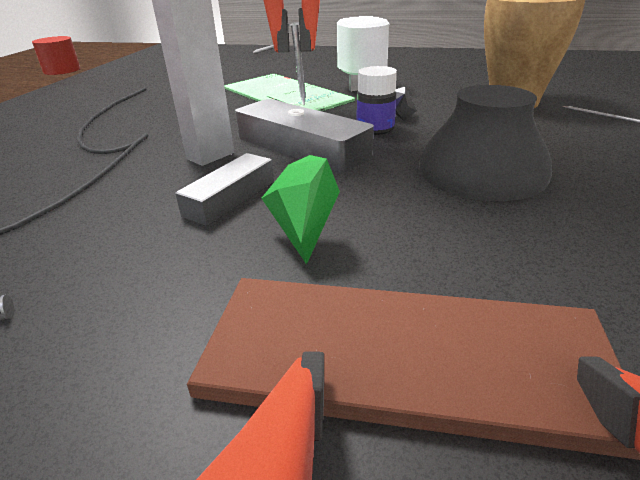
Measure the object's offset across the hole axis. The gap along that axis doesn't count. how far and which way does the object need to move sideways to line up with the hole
5.2 mm left
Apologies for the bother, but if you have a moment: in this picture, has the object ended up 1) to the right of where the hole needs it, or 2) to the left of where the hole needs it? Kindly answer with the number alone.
1
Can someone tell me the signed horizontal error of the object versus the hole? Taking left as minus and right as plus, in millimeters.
+5.2 mm
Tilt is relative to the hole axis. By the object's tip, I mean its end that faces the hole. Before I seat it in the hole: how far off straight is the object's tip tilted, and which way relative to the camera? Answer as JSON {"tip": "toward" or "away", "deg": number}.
{"tip": "toward", "deg": 4}
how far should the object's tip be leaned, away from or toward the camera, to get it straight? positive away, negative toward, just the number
+4°
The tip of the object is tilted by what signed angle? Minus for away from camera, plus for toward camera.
+4°
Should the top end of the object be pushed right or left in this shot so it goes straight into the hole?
Right.
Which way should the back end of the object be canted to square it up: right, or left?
It should be canted right.
